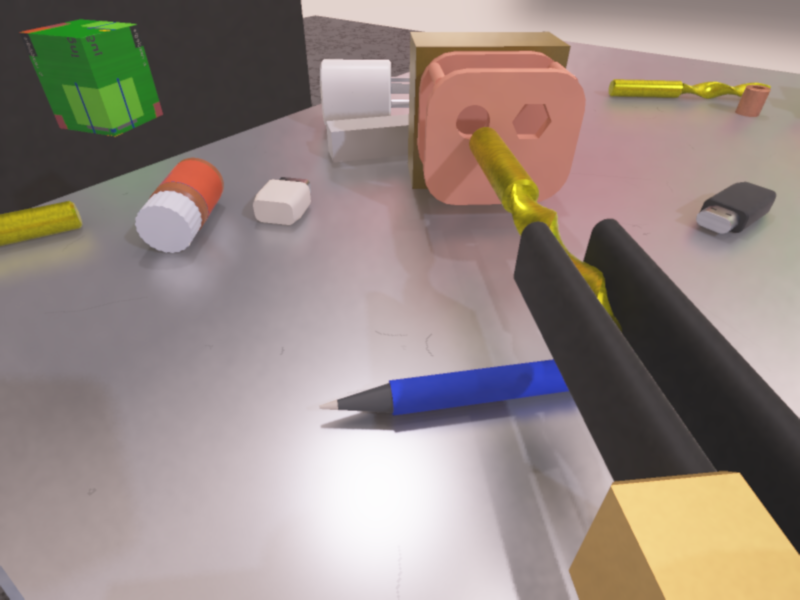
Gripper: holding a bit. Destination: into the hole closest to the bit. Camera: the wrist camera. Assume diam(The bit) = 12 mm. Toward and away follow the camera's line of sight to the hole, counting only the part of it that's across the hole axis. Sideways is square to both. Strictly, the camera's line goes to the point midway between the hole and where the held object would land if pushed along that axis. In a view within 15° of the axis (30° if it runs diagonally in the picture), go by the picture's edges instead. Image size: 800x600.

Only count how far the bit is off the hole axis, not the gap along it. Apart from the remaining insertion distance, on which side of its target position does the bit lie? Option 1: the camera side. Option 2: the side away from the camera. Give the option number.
2
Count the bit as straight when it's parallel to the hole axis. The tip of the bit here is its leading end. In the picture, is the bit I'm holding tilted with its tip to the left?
Yes
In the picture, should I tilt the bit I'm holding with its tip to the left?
No
